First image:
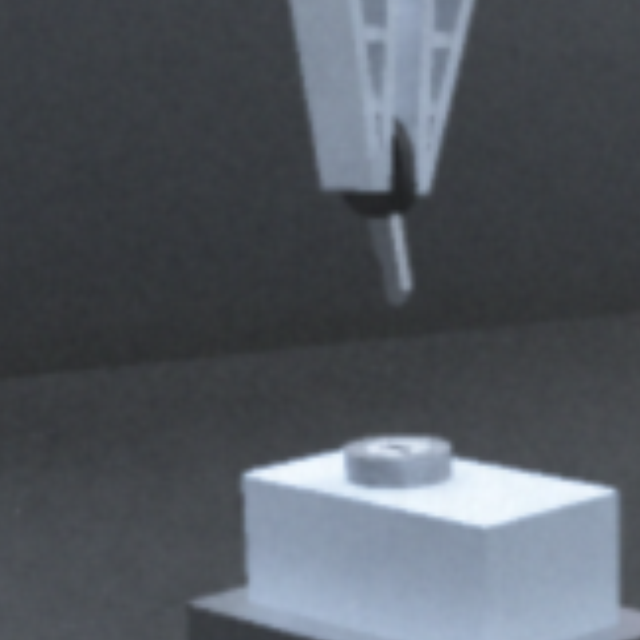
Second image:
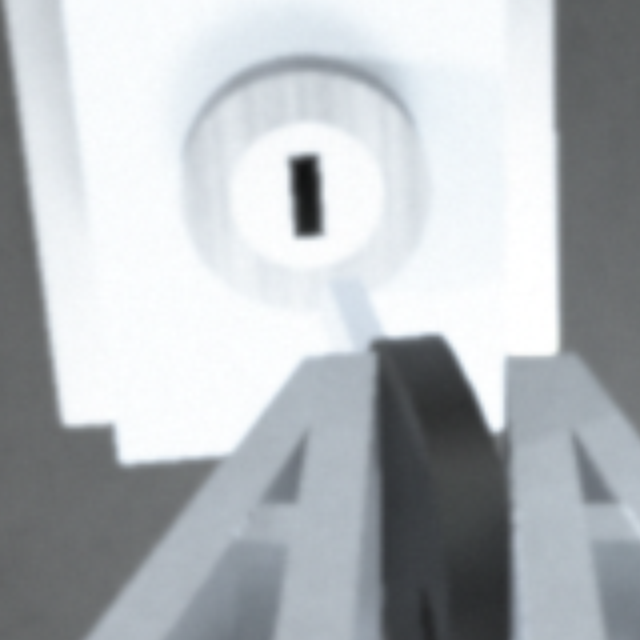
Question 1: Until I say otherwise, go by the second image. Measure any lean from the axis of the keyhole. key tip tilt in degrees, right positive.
-6.4
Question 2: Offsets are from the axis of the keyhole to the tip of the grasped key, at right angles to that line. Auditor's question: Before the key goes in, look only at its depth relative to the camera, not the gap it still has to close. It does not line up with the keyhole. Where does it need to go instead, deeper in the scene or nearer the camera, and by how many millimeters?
Deeper in the scene, 2.4 mm
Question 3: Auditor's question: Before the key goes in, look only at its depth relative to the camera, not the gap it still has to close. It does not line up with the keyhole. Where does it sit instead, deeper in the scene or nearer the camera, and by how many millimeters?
Nearer the camera, 2.4 mm
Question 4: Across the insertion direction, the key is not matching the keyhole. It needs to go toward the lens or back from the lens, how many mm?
Back from the lens, 2.4 mm.
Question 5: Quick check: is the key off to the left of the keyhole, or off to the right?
It's off to the right.
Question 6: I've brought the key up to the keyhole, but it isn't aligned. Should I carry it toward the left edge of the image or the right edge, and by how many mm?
The left edge, 1.3 mm
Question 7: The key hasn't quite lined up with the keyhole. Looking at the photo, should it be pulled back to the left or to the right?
It should be pulled back to the left.
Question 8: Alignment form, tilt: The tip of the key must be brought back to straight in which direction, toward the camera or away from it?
The tip must be brought back 4.2° away from the camera.
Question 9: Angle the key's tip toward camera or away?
away
